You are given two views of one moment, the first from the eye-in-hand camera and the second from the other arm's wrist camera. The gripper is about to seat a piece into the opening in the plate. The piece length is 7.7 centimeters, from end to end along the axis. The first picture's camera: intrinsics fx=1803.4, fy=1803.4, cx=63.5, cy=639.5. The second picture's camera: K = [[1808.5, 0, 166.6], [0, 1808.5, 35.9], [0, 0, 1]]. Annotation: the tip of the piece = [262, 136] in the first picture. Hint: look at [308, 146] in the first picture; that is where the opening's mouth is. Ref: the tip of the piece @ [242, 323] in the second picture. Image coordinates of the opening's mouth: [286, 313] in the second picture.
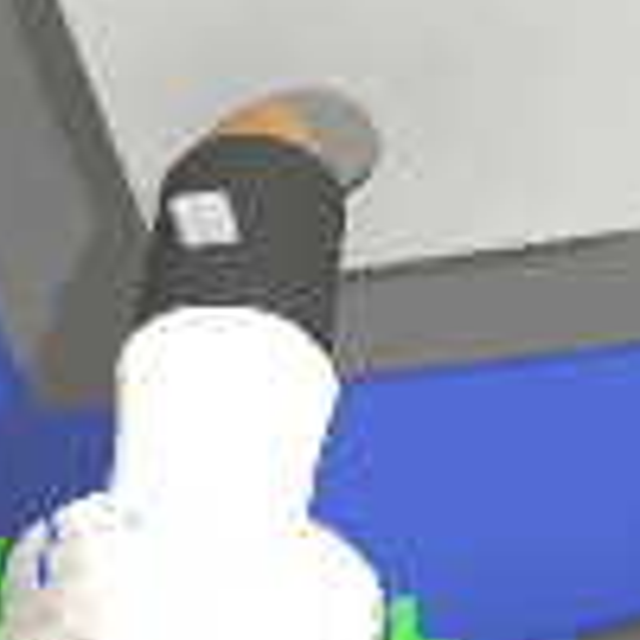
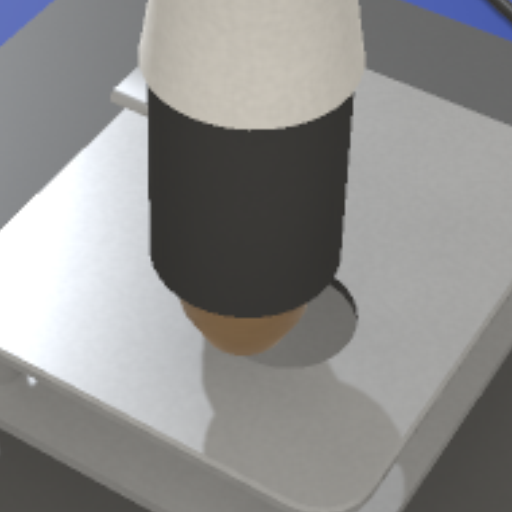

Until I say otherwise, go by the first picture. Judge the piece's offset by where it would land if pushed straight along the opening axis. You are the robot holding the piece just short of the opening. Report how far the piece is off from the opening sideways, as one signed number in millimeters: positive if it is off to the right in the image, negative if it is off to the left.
-4.7 mm
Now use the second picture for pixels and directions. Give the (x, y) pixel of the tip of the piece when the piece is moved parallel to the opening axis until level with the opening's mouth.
[242, 327]
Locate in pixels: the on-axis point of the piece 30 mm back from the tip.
[250, 94]
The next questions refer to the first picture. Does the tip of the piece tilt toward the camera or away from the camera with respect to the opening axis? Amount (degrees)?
0.0 deg
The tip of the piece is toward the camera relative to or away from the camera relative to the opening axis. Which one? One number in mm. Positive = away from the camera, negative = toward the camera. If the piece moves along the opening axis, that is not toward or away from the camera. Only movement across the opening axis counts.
-1.1
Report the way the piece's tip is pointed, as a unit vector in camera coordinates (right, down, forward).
[0.16, -0.81, 0.56]
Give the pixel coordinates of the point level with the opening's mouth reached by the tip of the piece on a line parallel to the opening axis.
[263, 132]
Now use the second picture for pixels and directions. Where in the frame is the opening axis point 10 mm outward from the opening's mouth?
[289, 242]
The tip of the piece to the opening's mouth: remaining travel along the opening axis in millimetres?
0.6 mm
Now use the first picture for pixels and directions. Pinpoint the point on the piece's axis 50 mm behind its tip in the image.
[205, 518]
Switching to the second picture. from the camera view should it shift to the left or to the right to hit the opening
to the right
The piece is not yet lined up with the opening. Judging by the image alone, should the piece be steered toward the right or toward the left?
Toward the right
